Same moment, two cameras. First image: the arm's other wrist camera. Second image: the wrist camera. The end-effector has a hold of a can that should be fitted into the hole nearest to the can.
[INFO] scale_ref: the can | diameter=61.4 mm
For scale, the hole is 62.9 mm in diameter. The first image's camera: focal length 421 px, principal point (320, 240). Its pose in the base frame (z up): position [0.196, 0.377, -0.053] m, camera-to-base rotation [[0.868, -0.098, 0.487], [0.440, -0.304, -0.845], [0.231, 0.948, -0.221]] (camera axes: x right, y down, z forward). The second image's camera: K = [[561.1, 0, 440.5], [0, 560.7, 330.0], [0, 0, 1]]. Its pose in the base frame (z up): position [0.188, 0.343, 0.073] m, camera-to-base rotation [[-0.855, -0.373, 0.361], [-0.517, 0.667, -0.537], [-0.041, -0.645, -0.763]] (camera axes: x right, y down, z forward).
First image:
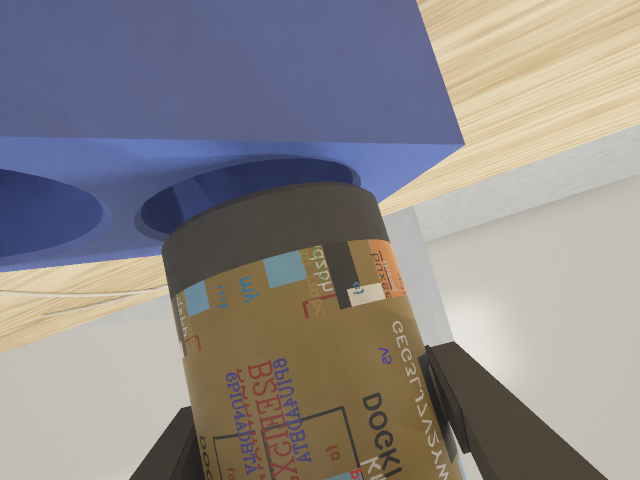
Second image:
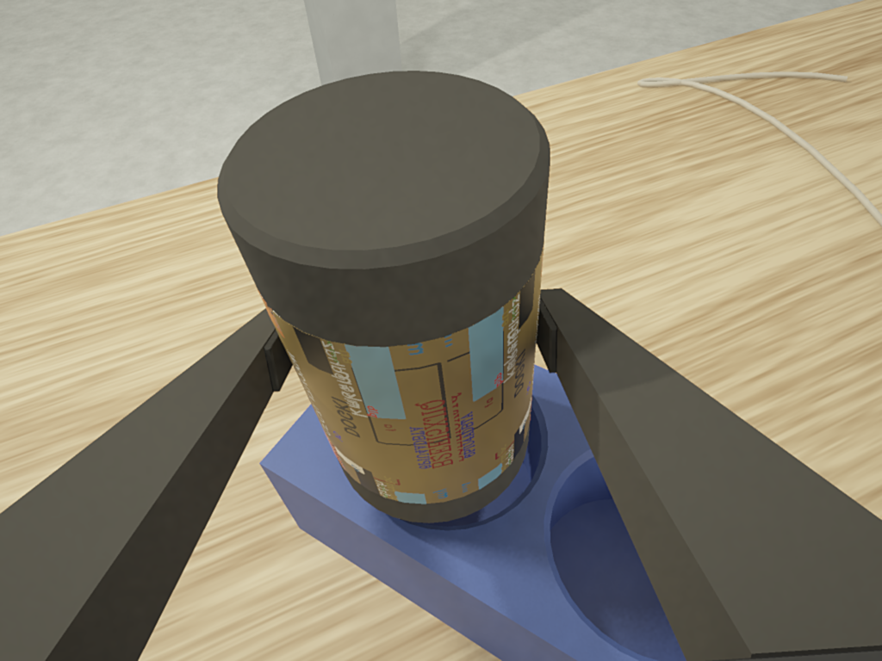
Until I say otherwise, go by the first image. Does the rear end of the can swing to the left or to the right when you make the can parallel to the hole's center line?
Left
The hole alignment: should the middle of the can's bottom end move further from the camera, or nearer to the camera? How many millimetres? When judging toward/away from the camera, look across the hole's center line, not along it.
5 mm further
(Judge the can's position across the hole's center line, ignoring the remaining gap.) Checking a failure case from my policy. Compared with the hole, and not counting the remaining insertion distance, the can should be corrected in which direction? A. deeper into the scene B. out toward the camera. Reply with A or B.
A
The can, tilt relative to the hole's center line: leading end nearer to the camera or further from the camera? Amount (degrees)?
0°
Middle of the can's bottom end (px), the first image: (271, 225)
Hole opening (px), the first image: (253, 210)
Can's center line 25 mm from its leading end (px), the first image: (293, 310)
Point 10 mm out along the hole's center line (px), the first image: (260, 241)
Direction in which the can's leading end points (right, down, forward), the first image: [-0.27, -0.94, 0.22]
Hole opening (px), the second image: (448, 432)
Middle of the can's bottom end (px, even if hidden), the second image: (432, 432)
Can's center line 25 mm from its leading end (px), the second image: (425, 389)
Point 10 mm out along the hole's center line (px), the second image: (447, 417)
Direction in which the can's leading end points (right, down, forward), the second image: [0.08, 0.64, 0.76]
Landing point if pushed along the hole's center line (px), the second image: (433, 443)
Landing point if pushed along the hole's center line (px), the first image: (266, 202)
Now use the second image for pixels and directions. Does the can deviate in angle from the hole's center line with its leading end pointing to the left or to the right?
Right
